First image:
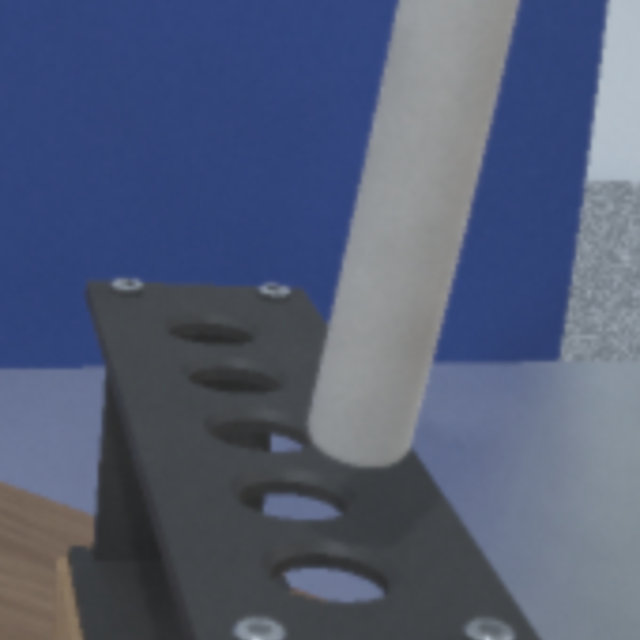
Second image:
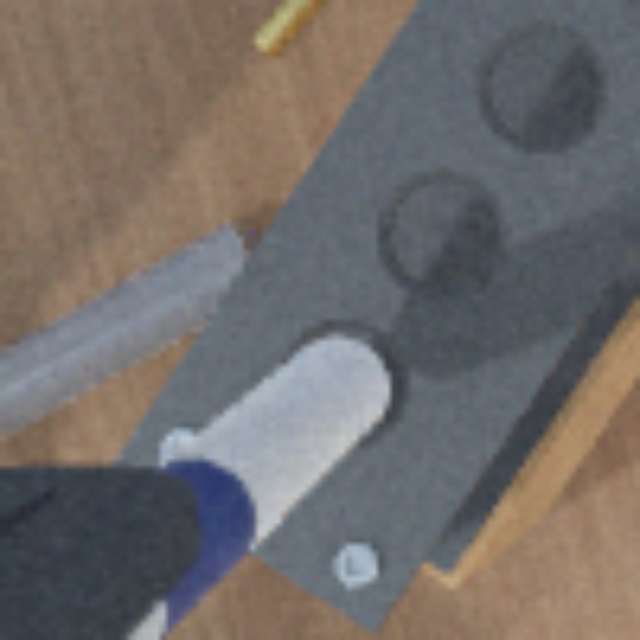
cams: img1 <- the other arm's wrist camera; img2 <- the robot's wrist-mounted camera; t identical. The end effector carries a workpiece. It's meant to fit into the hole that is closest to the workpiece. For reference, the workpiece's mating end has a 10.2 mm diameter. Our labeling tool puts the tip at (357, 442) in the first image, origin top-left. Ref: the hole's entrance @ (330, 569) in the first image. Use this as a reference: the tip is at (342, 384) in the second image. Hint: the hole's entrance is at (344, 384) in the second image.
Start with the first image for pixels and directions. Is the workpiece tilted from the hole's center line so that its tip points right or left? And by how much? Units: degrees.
5.8° left

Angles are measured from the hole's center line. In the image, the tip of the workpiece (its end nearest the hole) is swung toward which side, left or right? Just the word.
left

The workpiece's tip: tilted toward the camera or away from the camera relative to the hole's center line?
away

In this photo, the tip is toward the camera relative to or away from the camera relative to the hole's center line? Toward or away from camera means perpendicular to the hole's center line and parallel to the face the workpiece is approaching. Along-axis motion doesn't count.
away

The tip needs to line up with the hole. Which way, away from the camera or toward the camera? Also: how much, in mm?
2.5 mm toward

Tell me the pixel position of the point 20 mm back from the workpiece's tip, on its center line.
(401, 255)

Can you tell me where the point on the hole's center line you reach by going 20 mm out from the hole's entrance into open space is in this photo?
(354, 378)

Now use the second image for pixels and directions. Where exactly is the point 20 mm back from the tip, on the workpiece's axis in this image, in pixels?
(288, 433)

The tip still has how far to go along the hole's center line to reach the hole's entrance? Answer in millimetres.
12.7 mm

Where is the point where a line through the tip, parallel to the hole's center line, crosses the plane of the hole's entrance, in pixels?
(368, 376)

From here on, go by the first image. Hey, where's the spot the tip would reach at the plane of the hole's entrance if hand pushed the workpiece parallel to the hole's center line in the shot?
(341, 560)
